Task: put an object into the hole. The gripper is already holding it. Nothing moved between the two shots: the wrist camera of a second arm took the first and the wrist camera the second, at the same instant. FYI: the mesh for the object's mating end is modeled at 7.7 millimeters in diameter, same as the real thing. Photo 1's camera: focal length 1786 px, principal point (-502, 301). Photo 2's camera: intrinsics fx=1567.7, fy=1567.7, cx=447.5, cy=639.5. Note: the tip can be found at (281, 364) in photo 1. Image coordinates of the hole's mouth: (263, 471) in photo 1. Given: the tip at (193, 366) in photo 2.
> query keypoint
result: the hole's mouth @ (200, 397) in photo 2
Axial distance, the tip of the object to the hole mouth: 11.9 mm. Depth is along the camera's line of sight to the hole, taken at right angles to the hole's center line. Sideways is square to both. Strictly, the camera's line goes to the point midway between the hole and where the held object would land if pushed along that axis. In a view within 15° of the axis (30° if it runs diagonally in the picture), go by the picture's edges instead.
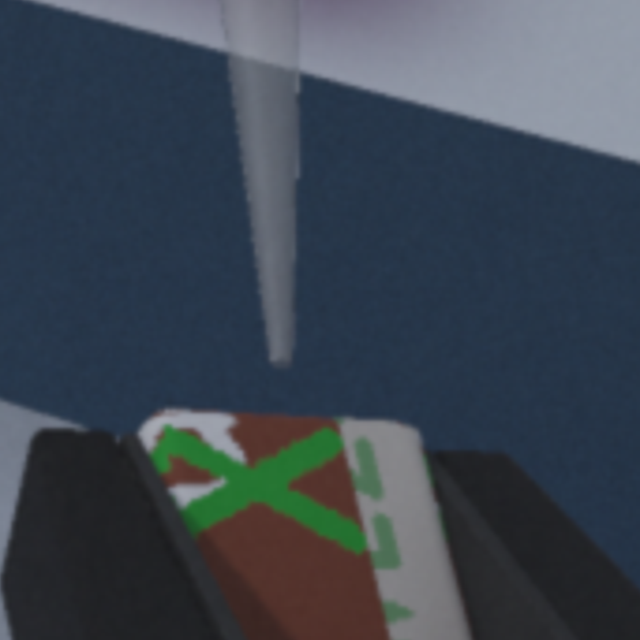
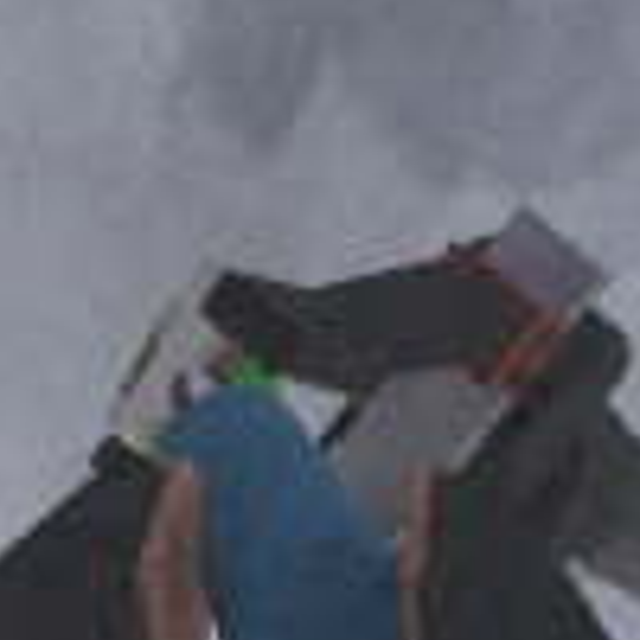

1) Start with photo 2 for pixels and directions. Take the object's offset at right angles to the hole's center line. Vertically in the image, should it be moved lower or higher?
Lower
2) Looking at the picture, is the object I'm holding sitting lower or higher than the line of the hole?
higher
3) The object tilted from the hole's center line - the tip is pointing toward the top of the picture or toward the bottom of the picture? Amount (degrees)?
Up, 1 deg
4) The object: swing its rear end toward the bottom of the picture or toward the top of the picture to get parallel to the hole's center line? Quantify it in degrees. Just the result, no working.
Up, 1 deg
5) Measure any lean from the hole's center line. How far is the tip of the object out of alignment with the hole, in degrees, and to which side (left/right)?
9 degrees, left
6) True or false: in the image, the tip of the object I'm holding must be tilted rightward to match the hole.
True
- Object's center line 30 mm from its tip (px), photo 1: (262, 48)
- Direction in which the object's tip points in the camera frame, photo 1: [-0.14, 0.89, -0.44]
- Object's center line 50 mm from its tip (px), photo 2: (243, 468)
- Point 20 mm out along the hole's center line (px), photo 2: (191, 431)
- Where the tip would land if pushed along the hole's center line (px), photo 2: (199, 349)
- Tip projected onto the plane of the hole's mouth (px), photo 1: (312, 499)
